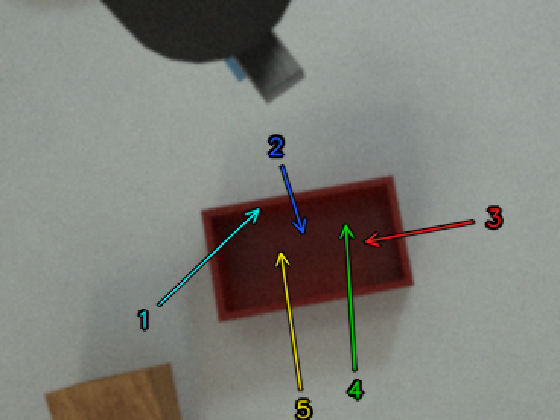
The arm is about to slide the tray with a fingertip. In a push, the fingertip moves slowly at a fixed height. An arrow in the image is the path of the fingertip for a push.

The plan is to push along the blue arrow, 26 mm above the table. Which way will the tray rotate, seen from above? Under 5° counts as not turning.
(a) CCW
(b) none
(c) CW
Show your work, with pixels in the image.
The push goes from (282, 166) to (302, 232).
In the image, it goes mostly down.
The center of mass is at (309, 250).
The push's line passes through the center of mass.
Pushing down, through the center of mass, slides it with almost no turn.
Answer: b
